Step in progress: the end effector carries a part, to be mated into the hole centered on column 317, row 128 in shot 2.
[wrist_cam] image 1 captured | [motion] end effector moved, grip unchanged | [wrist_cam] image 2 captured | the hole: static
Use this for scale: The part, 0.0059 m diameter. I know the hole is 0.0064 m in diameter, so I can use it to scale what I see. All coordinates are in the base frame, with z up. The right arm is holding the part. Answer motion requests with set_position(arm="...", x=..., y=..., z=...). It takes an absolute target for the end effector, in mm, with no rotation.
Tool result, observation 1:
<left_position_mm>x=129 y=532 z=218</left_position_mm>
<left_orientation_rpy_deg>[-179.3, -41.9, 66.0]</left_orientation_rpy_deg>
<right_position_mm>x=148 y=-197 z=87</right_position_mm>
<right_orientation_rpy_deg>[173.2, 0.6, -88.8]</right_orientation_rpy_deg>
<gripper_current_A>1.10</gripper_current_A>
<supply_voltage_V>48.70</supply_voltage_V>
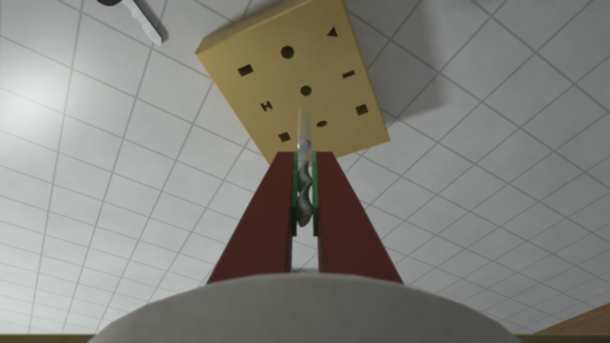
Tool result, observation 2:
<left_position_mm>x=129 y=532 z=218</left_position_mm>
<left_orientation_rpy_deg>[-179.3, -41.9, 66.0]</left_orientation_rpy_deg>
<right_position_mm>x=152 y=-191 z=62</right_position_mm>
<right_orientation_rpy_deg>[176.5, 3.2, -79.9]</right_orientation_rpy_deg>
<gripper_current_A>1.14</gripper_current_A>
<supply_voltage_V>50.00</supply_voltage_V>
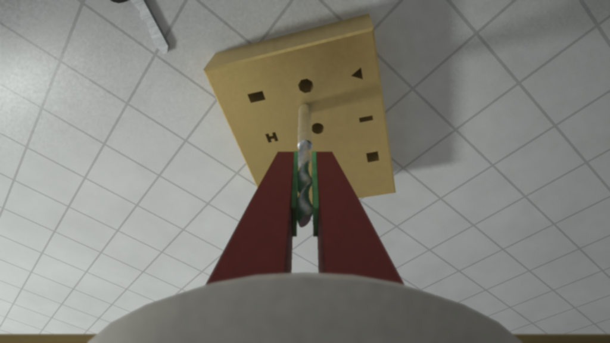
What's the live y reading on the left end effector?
532
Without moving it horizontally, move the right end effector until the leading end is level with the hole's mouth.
set_position(arm="right", x=152, y=-191, z=62)
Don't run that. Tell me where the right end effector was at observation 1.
x=148 y=-197 z=87
